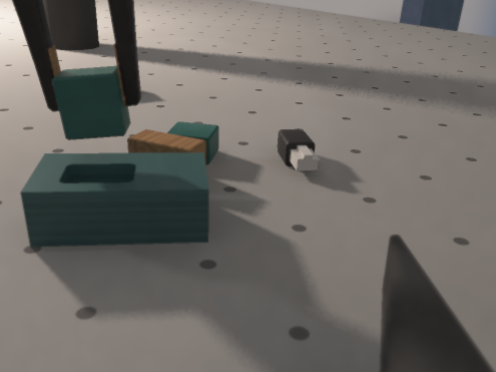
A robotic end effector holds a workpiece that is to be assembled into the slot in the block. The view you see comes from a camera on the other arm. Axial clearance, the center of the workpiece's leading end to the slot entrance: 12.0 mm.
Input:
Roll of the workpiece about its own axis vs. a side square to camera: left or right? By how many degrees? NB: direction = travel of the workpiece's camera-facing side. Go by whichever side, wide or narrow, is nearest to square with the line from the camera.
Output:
14.8° left
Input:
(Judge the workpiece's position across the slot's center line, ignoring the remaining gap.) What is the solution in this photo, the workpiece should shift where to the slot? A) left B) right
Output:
A
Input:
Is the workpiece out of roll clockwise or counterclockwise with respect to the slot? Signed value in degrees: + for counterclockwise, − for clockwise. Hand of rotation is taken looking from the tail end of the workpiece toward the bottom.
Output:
-4.2
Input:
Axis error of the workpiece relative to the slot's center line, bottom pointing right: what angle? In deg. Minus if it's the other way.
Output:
5.7
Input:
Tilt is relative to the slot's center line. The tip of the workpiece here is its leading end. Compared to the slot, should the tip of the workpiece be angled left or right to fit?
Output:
Left.
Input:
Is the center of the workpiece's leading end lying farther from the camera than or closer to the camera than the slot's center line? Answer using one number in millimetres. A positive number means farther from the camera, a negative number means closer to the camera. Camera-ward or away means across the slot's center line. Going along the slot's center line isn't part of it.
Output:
15
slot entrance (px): (99, 172)
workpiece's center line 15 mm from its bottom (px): (92, 97)
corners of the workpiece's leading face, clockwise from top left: (76, 129), (128, 125), (123, 136), (68, 140)
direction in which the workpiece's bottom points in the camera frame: [0.06, 0.88, 0.47]
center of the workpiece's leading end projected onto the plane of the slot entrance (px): (102, 159)
